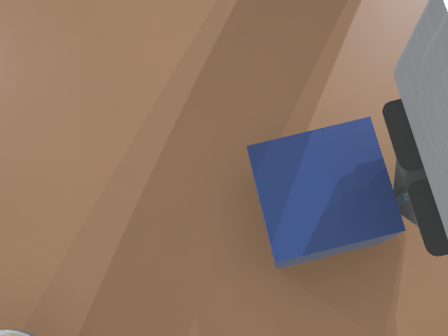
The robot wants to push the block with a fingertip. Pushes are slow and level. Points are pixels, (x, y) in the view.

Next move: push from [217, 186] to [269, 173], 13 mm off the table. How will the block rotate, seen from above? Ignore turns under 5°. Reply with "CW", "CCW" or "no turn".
CW
